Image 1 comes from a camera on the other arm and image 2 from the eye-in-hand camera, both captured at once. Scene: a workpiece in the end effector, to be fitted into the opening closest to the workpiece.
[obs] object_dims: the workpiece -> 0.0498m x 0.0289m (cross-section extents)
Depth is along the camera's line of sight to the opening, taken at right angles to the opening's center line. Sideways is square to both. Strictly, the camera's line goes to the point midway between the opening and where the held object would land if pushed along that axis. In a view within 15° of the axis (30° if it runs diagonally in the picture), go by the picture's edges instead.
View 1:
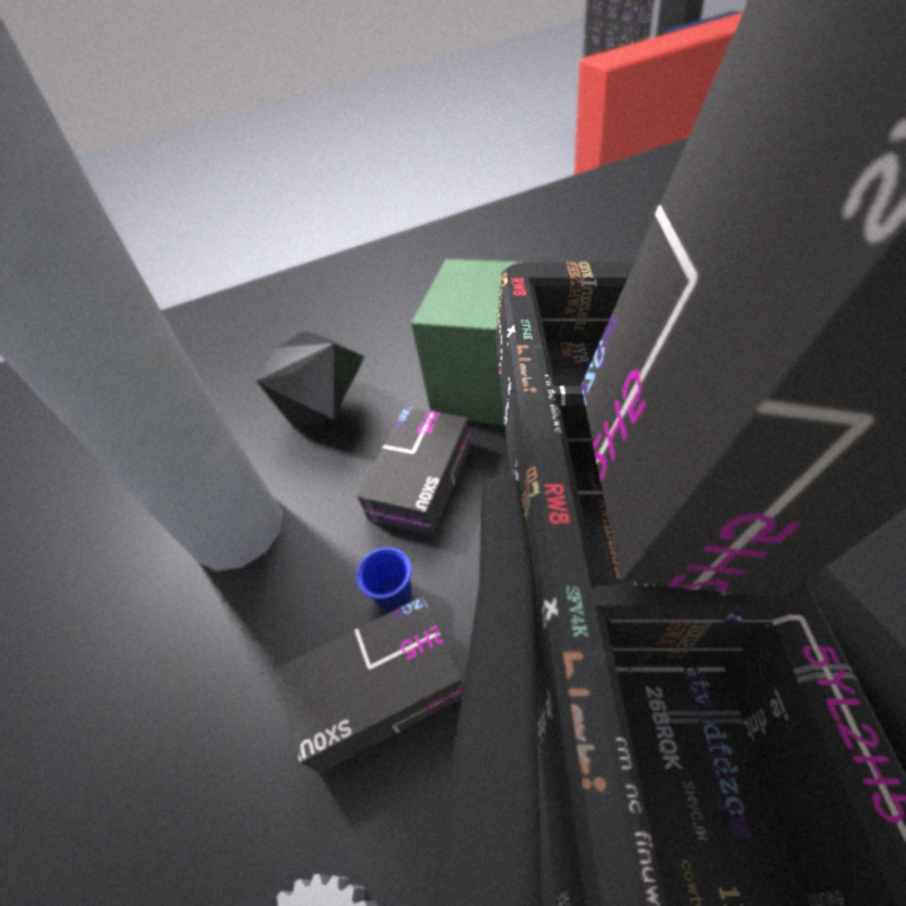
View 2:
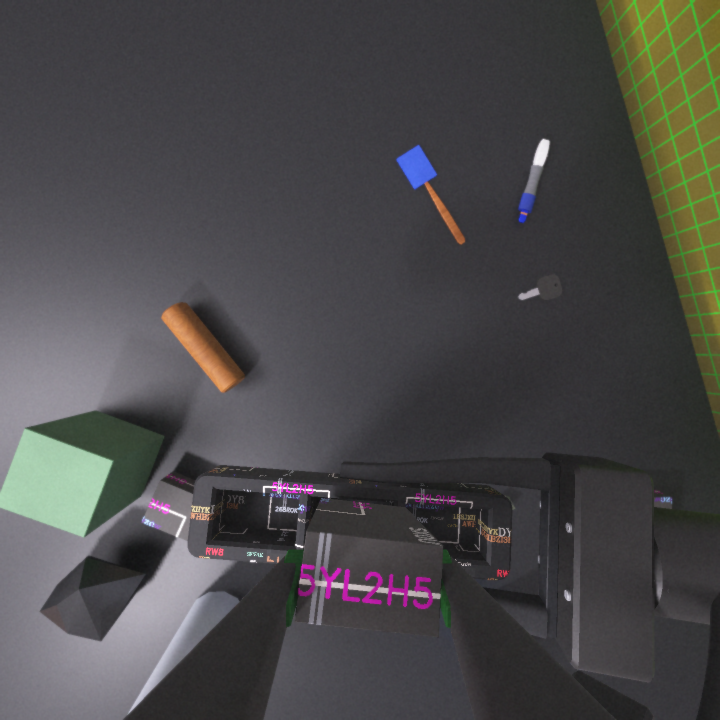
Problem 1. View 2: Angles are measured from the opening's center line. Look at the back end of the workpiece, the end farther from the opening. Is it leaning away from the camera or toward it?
Toward it
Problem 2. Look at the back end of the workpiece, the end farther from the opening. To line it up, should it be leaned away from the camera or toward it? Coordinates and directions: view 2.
Away
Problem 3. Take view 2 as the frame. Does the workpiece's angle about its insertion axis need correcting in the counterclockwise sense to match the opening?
Yes.
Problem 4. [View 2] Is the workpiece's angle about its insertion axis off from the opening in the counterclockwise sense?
No.
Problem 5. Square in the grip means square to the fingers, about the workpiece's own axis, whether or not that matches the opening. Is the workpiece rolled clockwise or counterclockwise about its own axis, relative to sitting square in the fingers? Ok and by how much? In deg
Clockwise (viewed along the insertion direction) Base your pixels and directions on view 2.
6° clockwise
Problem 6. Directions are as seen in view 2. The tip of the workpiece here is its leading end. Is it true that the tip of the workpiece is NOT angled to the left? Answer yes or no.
no
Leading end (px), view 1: [667, 477]
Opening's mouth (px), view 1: [646, 476]
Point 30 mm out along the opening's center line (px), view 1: [693, 365]
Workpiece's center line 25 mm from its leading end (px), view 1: [735, 382]
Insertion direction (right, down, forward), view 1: [0.00, 0.67, 0.74]
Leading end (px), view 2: [360, 528]
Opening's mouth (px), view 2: [350, 525]
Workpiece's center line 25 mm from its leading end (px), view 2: [362, 539]
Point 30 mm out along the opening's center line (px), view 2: [350, 546]
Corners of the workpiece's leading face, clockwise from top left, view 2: [321, 497], [405, 507], [401, 560], [314, 551]
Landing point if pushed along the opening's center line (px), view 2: [360, 524]
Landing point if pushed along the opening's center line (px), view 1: [657, 497]
